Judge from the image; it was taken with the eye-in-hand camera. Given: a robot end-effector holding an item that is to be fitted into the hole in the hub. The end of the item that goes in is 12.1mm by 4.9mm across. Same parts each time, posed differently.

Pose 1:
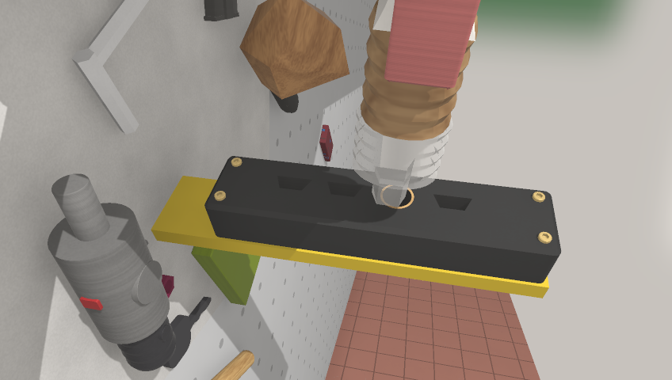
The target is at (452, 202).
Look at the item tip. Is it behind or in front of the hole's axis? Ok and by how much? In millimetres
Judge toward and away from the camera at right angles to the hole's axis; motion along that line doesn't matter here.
8 mm in front
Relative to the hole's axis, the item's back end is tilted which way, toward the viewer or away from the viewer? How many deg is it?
4° toward
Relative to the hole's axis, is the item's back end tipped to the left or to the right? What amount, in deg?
4° right
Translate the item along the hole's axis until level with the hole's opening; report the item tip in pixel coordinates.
(386, 209)

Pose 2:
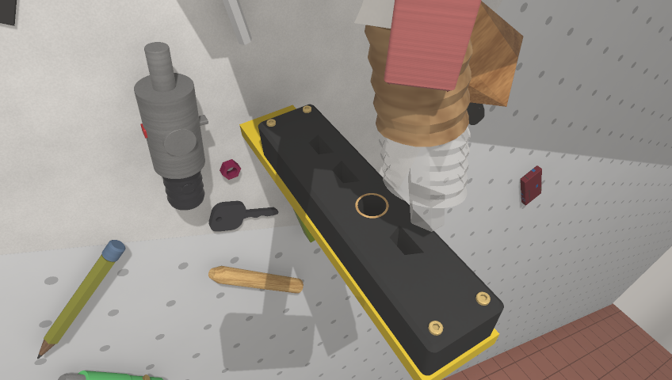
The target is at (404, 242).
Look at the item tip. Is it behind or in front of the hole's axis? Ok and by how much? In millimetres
4 mm behind
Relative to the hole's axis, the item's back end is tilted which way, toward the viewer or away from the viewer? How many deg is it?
2° away
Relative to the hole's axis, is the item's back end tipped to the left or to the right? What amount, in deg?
8° left
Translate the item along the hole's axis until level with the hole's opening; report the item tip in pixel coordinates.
(422, 237)

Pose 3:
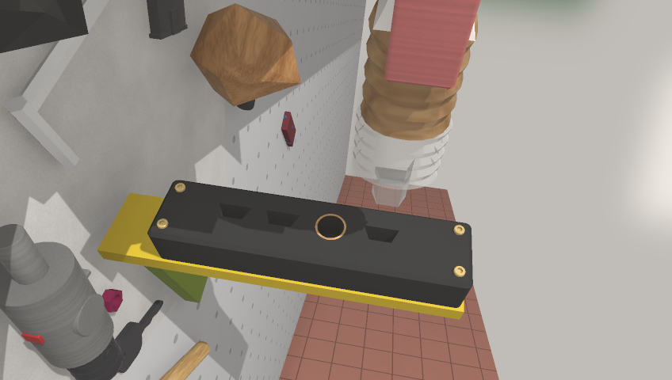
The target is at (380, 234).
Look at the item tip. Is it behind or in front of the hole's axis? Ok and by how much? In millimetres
0 mm
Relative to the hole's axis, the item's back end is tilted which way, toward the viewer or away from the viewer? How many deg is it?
0°
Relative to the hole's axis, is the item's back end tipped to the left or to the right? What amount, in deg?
0°
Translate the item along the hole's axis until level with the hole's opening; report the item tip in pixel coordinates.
(380, 234)

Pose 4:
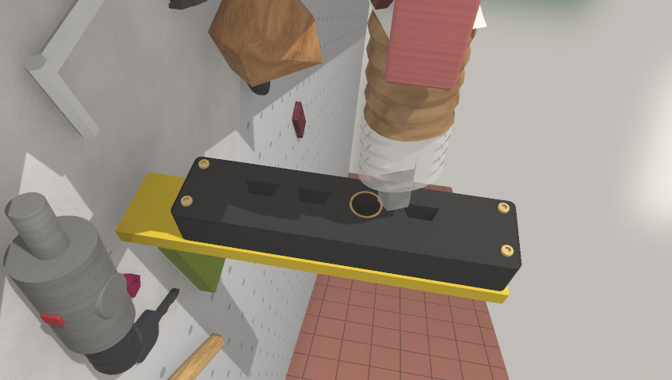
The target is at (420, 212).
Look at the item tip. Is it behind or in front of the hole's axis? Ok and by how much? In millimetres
5 mm in front
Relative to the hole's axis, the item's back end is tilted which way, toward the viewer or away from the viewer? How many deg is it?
1° away
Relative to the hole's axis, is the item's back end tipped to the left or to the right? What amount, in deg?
3° left
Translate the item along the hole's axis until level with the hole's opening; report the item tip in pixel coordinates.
(392, 216)

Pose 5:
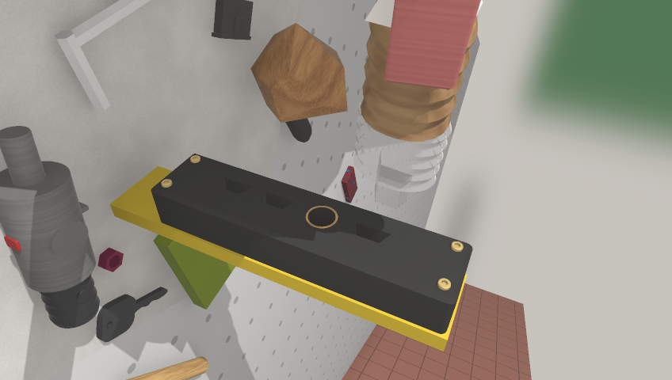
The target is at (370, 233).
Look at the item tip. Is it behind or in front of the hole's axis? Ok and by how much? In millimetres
4 mm behind
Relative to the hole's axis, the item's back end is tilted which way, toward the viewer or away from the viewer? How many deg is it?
11° toward
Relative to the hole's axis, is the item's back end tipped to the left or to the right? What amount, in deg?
2° right
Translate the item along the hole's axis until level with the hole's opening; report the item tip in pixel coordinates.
(383, 228)
